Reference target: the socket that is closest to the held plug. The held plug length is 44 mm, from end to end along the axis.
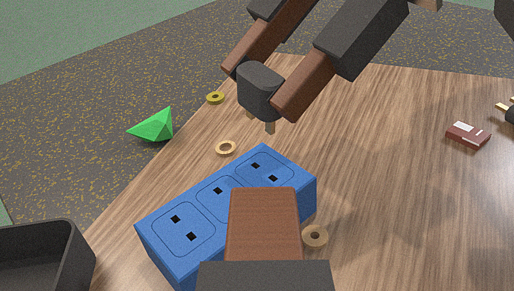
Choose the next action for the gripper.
Tilt the held plug's upper end 6° left and 4° to the far side, pivoting on its leading end. Shift the held plug 0.001 m left and 0.005 m to the far side. Then push it straight in.
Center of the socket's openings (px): (264, 171)
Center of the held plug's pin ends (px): (260, 124)
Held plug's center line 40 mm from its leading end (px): (260, 78)
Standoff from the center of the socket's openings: 0.053 m
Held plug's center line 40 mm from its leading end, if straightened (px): (254, 76)
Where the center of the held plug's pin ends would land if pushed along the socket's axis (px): (266, 175)
